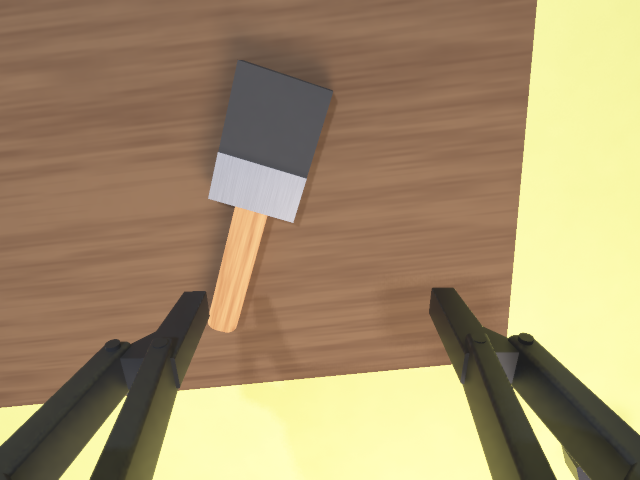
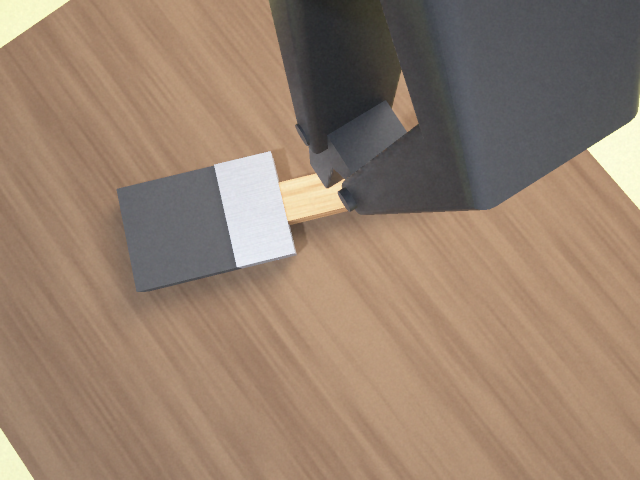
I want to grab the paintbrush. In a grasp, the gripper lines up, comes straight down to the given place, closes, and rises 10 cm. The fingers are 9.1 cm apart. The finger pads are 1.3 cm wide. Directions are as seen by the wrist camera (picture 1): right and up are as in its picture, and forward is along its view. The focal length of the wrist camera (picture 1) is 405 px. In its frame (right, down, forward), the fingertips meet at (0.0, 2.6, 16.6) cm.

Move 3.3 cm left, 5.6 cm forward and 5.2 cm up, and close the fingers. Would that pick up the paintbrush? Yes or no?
Yes

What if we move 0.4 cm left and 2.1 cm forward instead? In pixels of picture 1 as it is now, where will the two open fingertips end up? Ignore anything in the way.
(213, 297) and (409, 294)

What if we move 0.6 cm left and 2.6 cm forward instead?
(210, 295) and (402, 292)

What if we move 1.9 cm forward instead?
(219, 297) and (418, 294)
